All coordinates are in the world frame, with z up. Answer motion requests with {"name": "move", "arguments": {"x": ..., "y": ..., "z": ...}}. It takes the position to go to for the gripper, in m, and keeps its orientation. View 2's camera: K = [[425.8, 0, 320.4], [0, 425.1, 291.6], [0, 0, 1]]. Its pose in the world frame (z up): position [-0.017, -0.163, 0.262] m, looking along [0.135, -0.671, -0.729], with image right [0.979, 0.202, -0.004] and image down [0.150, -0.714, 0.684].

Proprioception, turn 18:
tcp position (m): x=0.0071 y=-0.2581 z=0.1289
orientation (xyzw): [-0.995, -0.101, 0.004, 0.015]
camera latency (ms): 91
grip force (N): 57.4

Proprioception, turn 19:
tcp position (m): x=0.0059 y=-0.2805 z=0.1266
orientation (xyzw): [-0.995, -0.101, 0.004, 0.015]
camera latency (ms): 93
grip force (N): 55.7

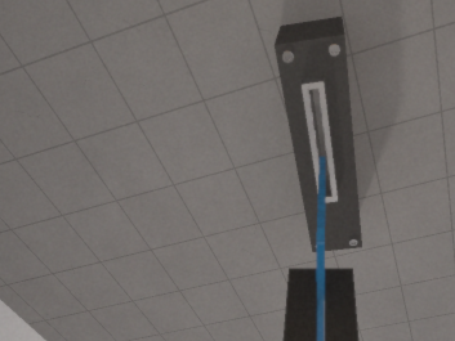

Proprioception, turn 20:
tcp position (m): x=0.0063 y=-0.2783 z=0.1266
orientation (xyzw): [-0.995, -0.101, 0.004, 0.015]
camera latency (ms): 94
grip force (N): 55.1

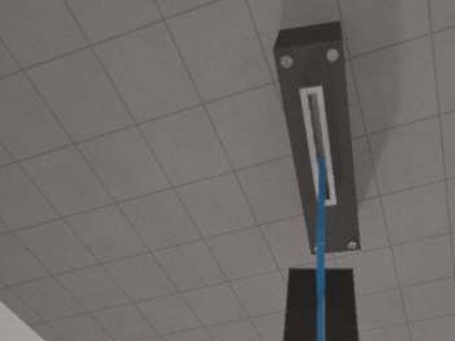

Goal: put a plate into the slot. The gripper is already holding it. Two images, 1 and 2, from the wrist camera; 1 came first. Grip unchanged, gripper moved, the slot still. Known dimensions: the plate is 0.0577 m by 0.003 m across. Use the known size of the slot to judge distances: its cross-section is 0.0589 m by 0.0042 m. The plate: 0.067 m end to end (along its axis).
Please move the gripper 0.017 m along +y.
{"name": "move", "arguments": {"x": 0.0063, "y": -0.2613, "z": 0.1266}}
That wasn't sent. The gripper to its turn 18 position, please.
{"name": "move", "arguments": {"x": 0.0071, "y": -0.2581, "z": 0.1289}}
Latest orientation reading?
[-0.995, -0.101, 0.004, 0.015]
